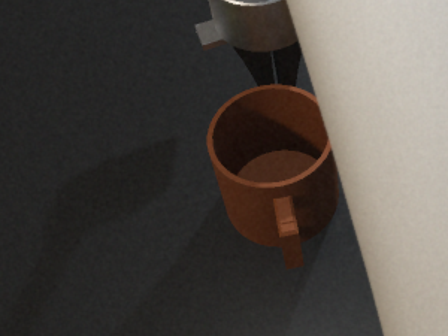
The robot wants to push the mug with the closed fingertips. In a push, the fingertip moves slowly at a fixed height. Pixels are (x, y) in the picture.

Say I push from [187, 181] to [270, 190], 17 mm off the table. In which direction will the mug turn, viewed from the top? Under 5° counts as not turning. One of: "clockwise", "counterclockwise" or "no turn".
no turn
